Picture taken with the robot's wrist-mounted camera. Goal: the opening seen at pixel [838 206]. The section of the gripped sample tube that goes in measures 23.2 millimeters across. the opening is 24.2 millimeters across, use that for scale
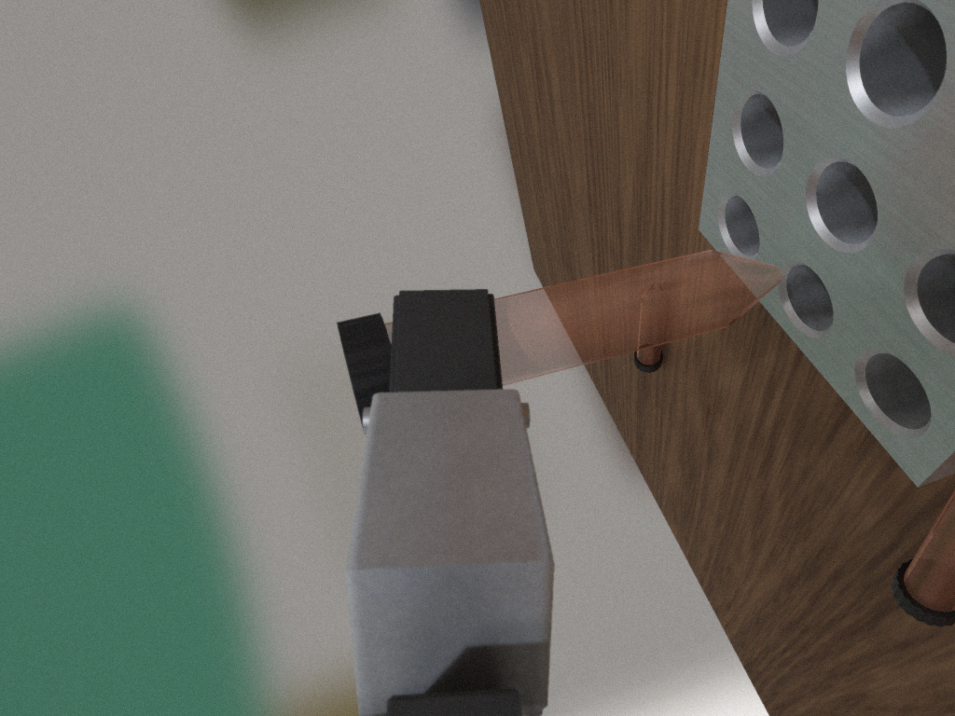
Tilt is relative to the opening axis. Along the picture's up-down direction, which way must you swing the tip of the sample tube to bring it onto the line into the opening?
Upward

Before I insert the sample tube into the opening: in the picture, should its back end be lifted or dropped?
Dropped

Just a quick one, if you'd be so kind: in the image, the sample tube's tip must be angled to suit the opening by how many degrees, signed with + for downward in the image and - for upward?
-6°

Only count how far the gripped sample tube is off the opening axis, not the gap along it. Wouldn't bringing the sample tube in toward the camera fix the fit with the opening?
Yes

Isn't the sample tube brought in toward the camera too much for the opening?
No

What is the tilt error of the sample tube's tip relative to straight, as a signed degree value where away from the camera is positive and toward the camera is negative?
+12°

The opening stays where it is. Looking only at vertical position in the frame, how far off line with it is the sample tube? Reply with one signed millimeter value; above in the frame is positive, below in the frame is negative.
-12.3 mm

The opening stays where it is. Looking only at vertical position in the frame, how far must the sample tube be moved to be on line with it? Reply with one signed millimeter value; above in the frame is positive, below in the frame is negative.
+12.3 mm

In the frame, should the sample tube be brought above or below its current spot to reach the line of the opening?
Above
